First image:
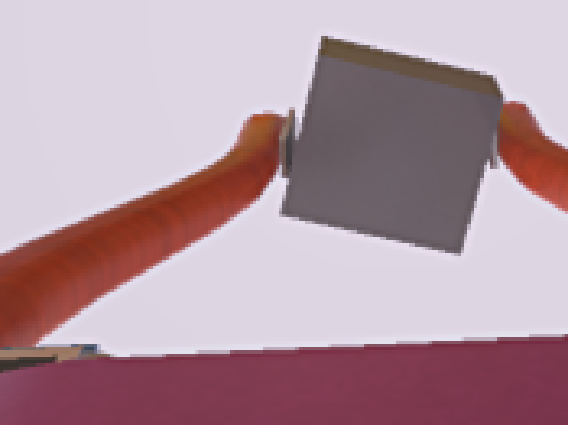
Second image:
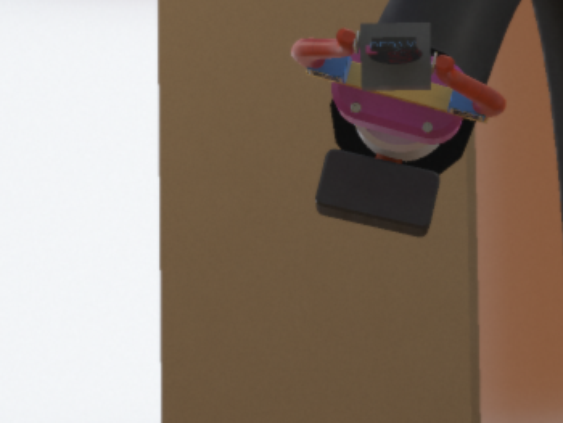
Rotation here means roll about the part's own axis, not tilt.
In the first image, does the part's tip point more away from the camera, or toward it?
away
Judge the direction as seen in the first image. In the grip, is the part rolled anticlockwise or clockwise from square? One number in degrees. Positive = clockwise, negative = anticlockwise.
16
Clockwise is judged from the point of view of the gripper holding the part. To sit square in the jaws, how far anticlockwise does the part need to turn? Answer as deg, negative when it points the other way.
16
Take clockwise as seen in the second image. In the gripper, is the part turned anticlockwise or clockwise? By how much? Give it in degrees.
16° anticlockwise
